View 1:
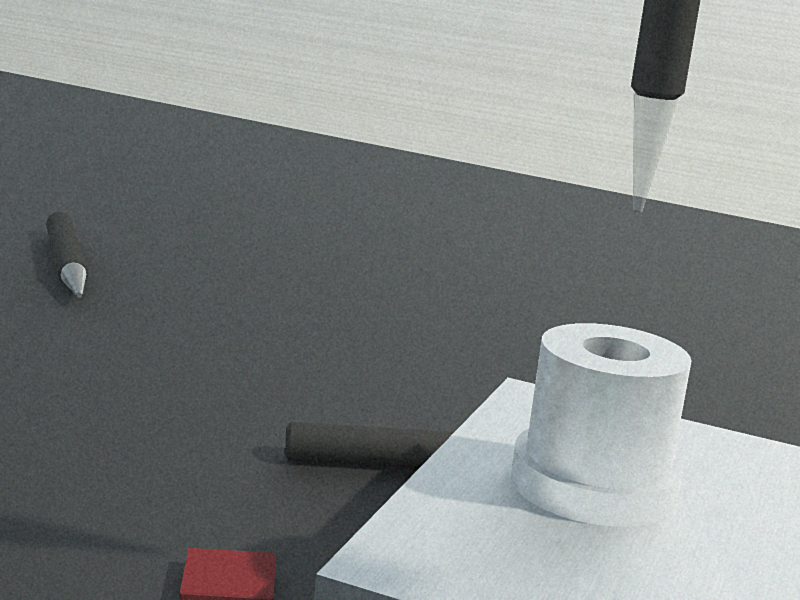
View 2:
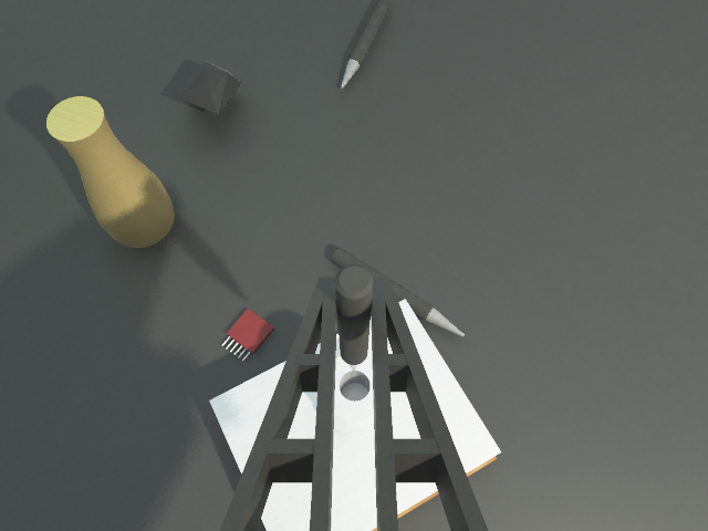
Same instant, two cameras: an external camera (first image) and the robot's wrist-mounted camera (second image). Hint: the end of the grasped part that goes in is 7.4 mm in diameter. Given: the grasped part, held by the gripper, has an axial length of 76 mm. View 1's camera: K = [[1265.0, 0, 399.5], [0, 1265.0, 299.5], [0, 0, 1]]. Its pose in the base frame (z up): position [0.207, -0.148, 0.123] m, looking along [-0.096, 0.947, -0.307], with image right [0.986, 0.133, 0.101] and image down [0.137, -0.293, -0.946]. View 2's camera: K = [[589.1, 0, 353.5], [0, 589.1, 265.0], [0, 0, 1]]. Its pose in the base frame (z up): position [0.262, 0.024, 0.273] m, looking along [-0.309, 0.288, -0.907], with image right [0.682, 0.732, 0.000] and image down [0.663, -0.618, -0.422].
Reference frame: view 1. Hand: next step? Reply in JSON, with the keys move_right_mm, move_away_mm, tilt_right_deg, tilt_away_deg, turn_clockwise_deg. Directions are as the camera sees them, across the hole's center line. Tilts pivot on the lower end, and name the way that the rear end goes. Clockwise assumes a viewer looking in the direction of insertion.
{"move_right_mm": 0.2, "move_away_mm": 0.2, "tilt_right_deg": 0, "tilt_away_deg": 0, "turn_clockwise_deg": 0}
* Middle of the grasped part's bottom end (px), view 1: (637, 211)
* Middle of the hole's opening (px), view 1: (616, 348)
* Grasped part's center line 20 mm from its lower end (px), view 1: (657, 90)
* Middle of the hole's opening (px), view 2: (354, 385)
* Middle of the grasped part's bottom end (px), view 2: (353, 368)
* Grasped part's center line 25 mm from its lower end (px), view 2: (353, 347)
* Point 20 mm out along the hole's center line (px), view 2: (354, 372)
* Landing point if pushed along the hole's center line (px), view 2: (353, 385)
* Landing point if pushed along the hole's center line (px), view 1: (614, 348)
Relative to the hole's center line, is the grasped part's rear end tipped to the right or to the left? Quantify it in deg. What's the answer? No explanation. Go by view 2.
0°
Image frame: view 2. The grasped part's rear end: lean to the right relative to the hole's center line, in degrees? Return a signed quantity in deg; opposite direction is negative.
0
